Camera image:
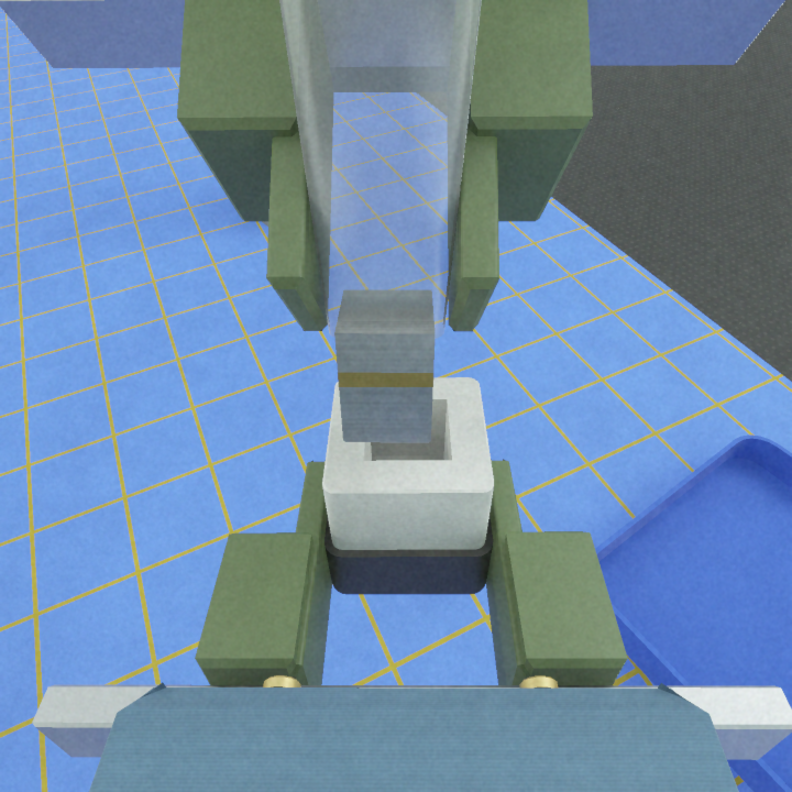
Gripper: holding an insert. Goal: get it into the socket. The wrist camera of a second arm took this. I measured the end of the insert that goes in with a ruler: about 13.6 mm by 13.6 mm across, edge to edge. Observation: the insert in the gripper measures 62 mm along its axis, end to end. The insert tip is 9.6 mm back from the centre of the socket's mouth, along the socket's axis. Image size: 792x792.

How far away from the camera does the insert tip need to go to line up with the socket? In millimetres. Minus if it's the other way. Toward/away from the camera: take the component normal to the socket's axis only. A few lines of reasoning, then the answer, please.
Leading end at (388, 416), socket at (407, 428)
Gap along the axis ≈ 9.6 mm
Pushed straight in, it lands at (389, 455)
Its miss has a component of 26.2 px nearer to the camera
Scale that way ≈ 4.08 px/mm
Offset = 26.2 / 4.08 = 6.4 mm
Final answer: 6.4
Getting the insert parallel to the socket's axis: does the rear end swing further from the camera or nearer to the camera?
nearer
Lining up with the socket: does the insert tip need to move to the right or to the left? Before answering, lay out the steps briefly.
Leading end at (388, 416), socket at (407, 428)
Gap along the axis ≈ 9.6 mm
Pushed straight in, it lands at (389, 455)
Its miss has a component of 18.3 px to the left
Scale that way ≈ 5.51 px/mm
Offset = 18.3 / 5.51 = 3.3 mm
Final answer: right
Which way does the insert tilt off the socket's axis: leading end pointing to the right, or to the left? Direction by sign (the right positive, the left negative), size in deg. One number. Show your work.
Leading end at (388, 416)
50 mm back along its center line: (381, 70)
If it were straight, that would be at (374, 81)
The difference has a component of 7.0 px to the right
At about 9.14 px/mm, that's 7.0 / 9.14 = 0.8 mm
Its rear end leans asin(0.8 / 50) = 1° that way, so its leading end points to the left
Final answer: -1
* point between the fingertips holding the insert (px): (385, 312)
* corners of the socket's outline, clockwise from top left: (367, 399), (447, 399), (452, 460), (363, 460)
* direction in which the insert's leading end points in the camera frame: [0.01, 0.81, 0.59]
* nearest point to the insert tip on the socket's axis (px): (407, 390)
